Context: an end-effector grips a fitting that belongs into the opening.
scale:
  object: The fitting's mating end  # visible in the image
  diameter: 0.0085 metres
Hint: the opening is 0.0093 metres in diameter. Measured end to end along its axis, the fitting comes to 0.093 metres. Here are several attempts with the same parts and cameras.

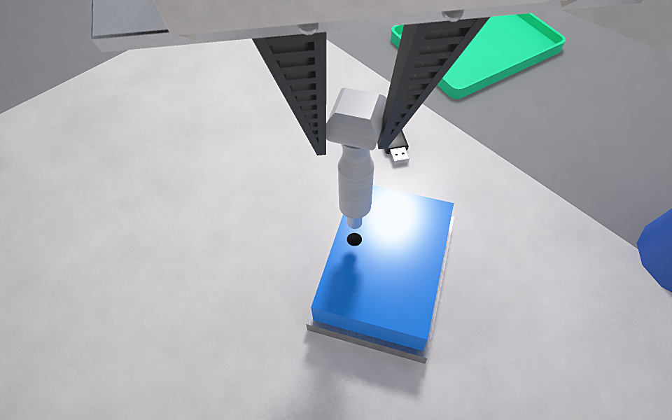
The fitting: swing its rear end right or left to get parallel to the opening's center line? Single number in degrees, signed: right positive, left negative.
0

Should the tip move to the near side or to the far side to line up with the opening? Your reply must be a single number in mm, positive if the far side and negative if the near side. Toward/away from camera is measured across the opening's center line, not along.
0.0

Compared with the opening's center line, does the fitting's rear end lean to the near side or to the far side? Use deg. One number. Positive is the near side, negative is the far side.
0

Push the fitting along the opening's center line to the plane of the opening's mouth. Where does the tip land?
(354, 239)

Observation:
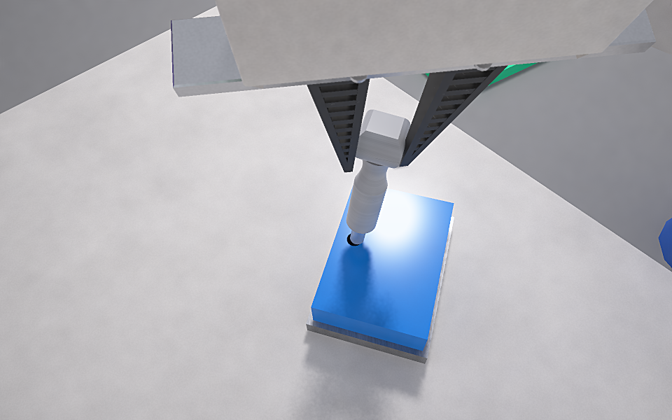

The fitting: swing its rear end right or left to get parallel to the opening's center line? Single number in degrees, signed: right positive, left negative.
-7

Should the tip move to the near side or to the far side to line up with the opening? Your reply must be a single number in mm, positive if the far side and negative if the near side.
0.3

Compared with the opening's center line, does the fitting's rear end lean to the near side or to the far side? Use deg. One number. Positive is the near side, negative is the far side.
-4

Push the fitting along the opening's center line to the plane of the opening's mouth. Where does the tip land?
(356, 239)

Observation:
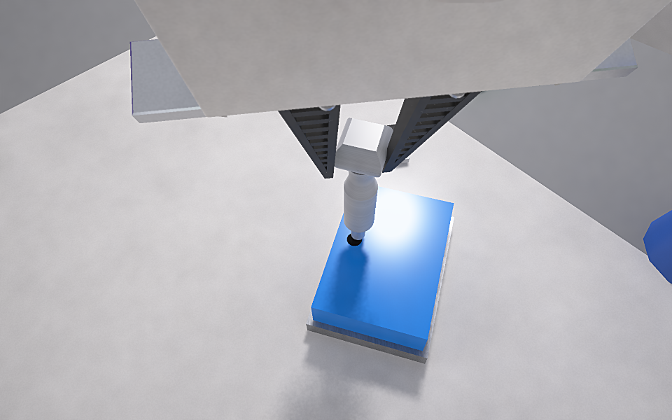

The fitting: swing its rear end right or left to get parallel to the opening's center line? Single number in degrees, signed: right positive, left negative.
-1

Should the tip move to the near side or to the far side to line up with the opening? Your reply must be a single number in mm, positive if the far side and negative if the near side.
-2.2

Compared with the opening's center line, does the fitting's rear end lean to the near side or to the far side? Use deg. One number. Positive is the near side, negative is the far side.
3

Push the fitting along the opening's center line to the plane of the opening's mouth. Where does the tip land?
(357, 236)

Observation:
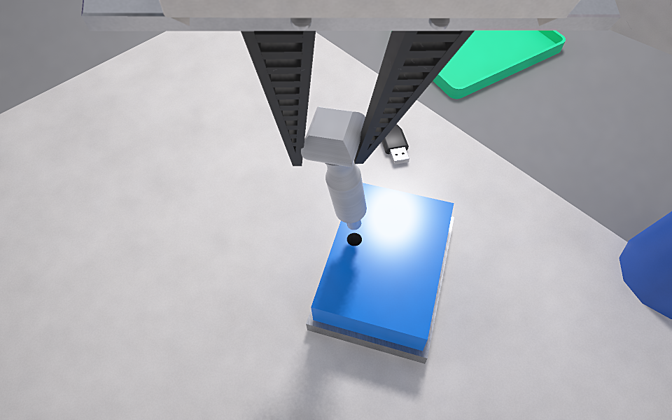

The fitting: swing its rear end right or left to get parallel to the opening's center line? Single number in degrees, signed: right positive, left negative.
6

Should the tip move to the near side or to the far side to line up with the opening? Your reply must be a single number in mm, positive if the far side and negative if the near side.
-2.5

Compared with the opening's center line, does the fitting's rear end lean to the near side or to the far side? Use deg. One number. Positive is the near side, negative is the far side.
5

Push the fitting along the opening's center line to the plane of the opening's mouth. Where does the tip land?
(354, 235)

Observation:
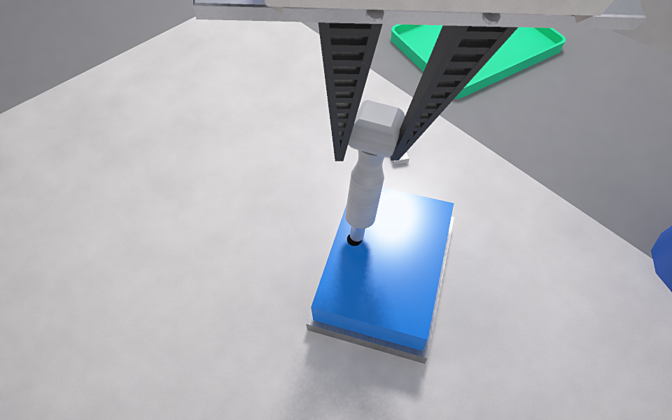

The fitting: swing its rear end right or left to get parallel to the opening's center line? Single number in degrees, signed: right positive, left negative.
-5

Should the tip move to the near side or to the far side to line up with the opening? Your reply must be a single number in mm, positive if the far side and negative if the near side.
-1.6

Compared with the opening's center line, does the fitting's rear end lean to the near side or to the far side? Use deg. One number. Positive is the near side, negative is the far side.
-7

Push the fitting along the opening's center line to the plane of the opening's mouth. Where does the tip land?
(356, 237)

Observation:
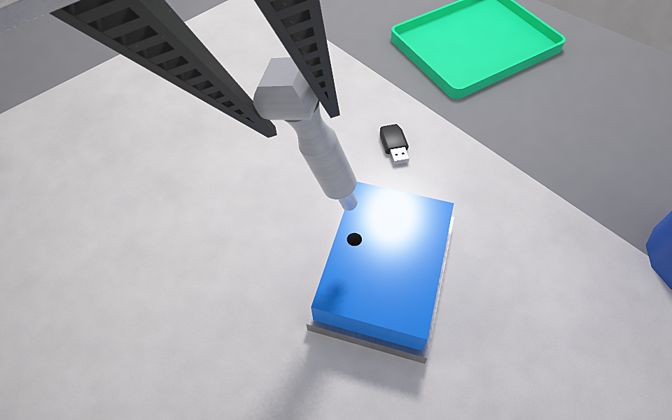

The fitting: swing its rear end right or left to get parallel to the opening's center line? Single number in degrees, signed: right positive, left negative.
16

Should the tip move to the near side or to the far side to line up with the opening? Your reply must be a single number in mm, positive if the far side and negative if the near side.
2.7

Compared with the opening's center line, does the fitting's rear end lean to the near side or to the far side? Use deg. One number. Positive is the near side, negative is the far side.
1

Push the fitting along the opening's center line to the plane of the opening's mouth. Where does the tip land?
(349, 243)

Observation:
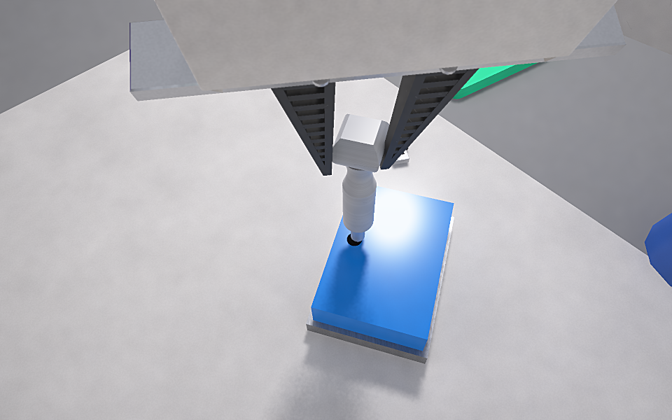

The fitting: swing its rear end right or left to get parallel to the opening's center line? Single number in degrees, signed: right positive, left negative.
0

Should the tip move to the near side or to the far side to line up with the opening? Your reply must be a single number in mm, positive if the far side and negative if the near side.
-1.2

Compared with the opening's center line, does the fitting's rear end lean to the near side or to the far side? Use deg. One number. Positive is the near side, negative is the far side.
0

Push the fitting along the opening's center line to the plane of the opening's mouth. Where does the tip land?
(357, 237)

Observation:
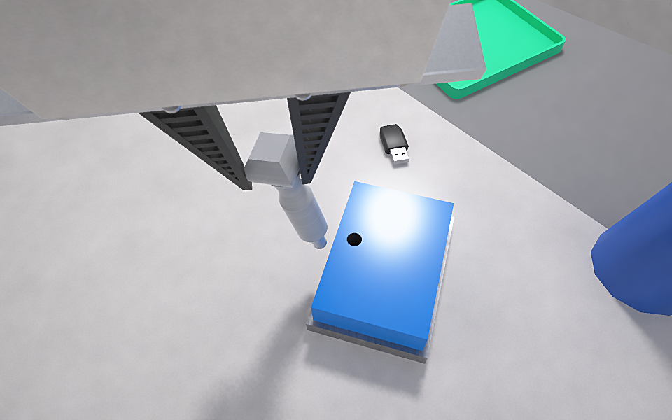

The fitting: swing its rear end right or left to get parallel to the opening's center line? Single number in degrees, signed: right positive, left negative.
11

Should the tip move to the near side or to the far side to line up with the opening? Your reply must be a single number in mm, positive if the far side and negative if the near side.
2.7

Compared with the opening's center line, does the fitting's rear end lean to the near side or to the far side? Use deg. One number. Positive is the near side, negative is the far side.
2

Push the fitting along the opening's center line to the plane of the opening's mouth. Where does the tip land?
(320, 244)
